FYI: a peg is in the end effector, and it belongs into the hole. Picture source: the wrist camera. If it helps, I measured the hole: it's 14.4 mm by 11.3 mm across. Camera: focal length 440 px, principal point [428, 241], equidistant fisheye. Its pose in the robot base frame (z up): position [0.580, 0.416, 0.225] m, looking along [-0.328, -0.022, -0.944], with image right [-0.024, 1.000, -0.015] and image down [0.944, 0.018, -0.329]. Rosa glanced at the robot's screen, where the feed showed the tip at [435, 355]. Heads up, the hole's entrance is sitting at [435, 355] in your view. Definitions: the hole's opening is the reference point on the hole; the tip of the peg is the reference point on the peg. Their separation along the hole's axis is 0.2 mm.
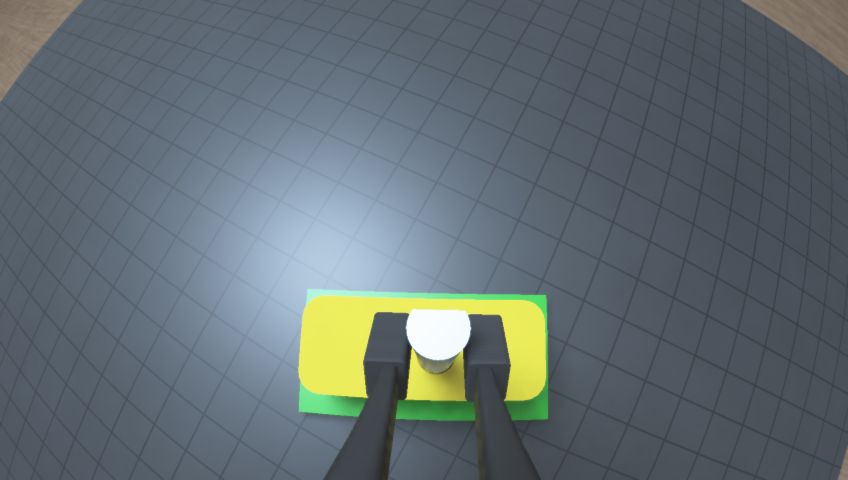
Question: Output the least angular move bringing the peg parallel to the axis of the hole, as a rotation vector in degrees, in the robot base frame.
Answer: [0, 0, 0]

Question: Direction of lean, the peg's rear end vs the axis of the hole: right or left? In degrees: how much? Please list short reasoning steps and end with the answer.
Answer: Tip at [435, 355]
50 mm back along its center line: [437, 343]
If it were straight, that would be at [436, 343]
The difference has a component of 0.9 px right
At about 3.42 px/mm, that's 0.9 / 3.42 = 0.3 mm
Its rear end leans asin(0.3 / 50) = 0° that way
Answer: 0 degrees

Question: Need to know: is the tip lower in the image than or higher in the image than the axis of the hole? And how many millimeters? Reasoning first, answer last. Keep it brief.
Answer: Tip at [435, 355], hole at [435, 355]
Gap along the axis ≈ 0.2 mm
Pushed straight in, it lands at [435, 355]
Its miss has a component of 0.2 px down in the image
Scale that way ≈ 2.44 px/mm
Offset = 0.2 / 2.44 = 0.1 mm
Answer: Lower, 0.1 mm

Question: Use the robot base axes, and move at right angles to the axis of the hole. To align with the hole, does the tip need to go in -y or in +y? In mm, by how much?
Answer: 0.0 mm

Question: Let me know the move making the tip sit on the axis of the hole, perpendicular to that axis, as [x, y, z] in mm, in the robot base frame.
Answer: [-0.1, 0.0, 0.0]
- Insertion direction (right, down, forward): [0.02, 0.33, 0.94]
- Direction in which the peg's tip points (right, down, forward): [0.01, 0.33, 0.94]
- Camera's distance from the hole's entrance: 18.0 cm
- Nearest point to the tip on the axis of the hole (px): [435, 355]
